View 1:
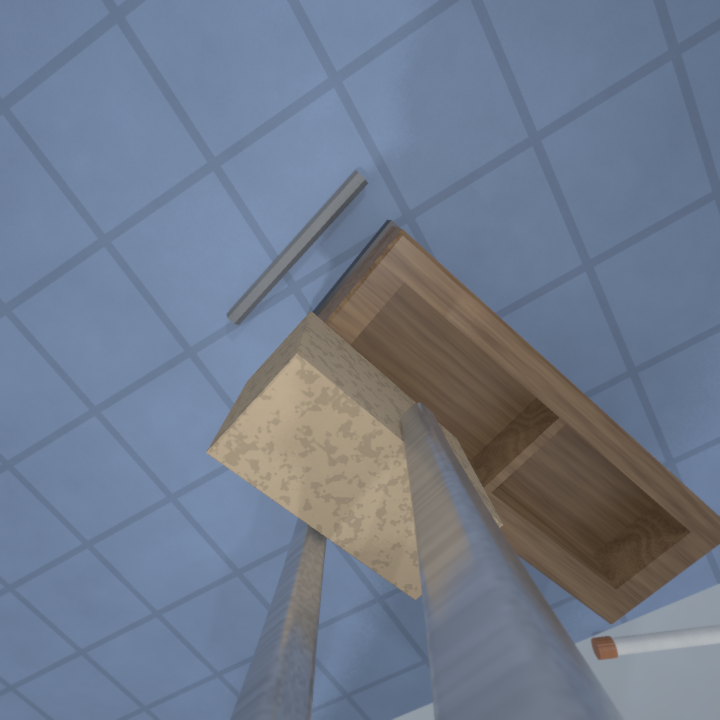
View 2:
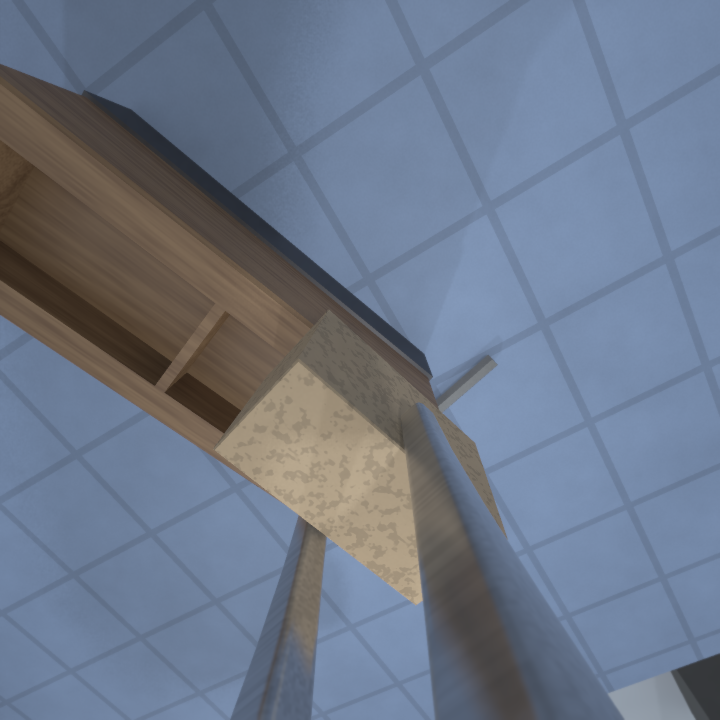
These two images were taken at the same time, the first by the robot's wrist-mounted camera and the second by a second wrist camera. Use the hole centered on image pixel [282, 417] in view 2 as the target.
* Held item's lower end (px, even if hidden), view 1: (356, 410)
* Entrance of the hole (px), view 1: (447, 393)
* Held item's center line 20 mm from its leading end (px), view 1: (358, 442)
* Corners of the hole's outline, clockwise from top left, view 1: (404, 282), (559, 417), (484, 487), (330, 368)
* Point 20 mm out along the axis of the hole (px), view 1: (461, 422)
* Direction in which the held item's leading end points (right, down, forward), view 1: [-0.06, -0.32, 0.95]
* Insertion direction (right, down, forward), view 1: [-0.01, -0.32, 0.95]
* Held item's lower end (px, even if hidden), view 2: (372, 409)
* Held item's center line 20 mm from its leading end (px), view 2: (369, 443)
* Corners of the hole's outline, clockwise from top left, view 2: (225, 310), (396, 440), (331, 506), (164, 392)
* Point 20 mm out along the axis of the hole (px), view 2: (268, 451)
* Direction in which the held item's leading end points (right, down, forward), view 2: [0.05, -0.35, 0.94]
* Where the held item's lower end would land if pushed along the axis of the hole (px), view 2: (372, 405)
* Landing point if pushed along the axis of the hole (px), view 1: (356, 406)
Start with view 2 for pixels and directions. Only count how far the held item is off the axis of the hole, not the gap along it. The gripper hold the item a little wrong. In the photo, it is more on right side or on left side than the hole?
Right side
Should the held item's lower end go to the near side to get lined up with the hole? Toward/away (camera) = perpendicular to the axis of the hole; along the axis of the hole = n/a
No
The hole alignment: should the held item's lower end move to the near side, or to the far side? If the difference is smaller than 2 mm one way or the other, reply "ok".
Far side
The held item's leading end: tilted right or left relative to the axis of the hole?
Right
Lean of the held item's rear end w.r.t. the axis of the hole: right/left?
Left
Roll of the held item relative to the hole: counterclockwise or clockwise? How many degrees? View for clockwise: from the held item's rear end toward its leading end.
3° clockwise
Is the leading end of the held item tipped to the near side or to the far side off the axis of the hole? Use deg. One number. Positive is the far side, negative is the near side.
-1
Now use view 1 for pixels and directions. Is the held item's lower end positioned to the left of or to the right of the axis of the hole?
Left
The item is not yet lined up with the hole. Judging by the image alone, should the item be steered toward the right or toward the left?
Toward the right
